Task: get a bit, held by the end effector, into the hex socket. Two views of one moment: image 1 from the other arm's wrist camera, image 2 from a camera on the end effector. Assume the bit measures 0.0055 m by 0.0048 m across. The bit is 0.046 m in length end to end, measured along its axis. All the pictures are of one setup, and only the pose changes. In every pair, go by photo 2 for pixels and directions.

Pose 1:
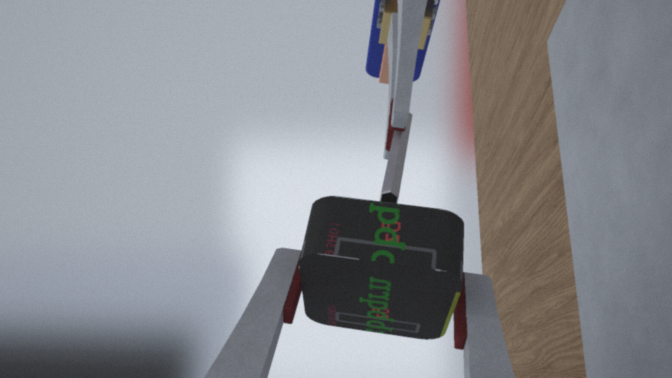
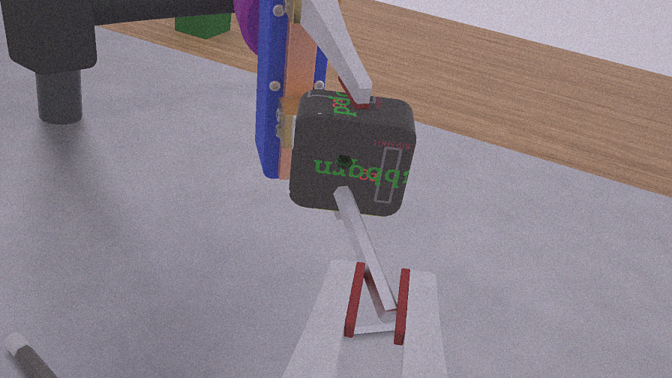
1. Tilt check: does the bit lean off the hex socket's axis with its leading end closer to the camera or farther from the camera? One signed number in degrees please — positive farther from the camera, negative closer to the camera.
-3
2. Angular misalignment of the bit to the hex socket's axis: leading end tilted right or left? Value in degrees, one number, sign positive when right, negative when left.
-16
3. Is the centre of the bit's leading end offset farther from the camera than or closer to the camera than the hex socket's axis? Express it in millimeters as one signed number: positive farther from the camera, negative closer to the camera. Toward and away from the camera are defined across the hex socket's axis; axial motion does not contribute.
2.1
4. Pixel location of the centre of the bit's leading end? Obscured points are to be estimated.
(342, 191)

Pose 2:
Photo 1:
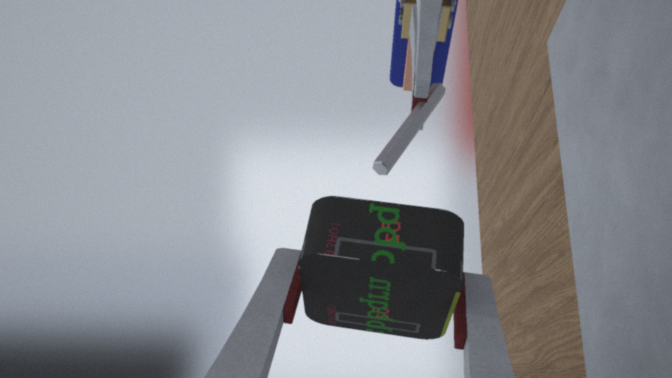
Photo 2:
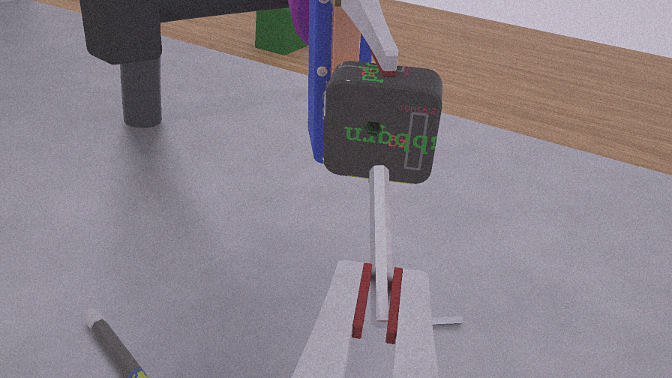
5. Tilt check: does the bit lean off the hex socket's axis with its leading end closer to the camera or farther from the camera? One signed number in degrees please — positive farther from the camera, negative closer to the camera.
-19
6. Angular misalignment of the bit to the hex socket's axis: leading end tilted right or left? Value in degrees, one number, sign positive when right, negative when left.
-10
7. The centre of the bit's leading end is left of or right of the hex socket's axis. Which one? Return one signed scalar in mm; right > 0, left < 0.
4.3
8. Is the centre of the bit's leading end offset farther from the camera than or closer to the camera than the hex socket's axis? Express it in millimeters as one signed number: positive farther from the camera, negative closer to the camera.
-1.9
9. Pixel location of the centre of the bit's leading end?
(379, 169)
